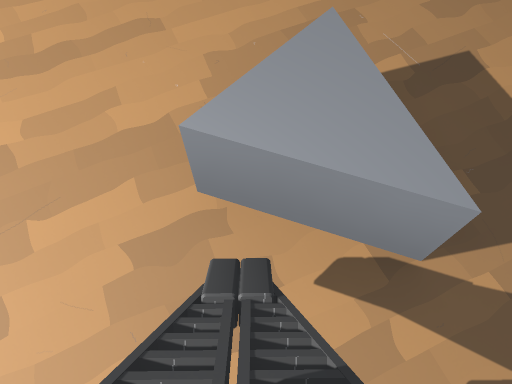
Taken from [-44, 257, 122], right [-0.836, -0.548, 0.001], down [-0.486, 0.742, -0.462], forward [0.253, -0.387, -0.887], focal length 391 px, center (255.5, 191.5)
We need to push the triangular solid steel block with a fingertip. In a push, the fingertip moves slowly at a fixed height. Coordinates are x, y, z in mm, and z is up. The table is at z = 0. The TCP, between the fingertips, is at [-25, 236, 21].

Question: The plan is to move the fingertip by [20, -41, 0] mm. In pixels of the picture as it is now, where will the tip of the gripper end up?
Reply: [262, 132]

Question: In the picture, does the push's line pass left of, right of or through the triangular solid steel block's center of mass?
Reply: Left of it

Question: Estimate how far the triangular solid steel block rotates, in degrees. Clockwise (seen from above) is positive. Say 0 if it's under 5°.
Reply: 27
